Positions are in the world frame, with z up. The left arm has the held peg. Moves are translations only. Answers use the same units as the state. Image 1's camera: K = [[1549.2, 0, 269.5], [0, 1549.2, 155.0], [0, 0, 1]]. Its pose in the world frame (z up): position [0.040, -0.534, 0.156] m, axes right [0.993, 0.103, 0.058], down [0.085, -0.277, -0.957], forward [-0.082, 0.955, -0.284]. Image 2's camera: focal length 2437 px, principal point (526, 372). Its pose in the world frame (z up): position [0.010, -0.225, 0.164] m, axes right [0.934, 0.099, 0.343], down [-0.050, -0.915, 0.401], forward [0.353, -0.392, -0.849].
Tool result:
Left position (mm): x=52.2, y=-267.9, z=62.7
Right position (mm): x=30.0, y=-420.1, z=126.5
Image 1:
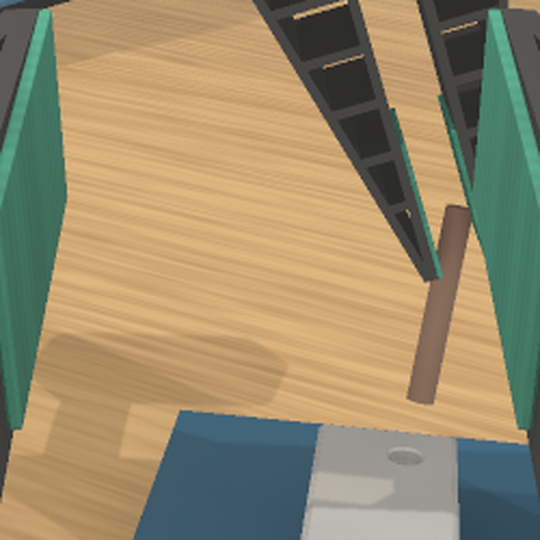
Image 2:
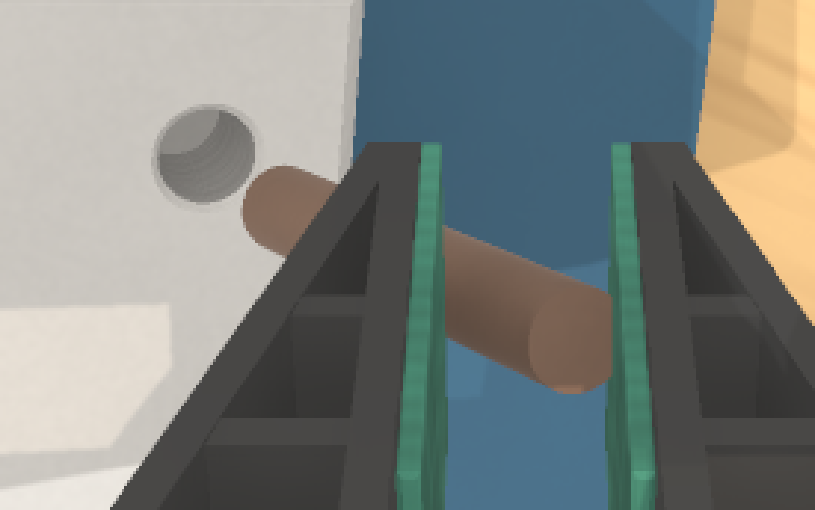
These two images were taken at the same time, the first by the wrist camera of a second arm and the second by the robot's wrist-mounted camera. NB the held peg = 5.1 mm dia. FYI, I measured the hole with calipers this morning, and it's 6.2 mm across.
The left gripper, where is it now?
x=52.2, y=-267.9, z=62.7
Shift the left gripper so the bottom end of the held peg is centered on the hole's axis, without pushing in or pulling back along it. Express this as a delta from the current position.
x=-1.7, y=-0.7, z=0.0
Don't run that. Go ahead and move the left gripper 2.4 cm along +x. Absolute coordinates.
x=76.2, y=-267.9, z=62.7
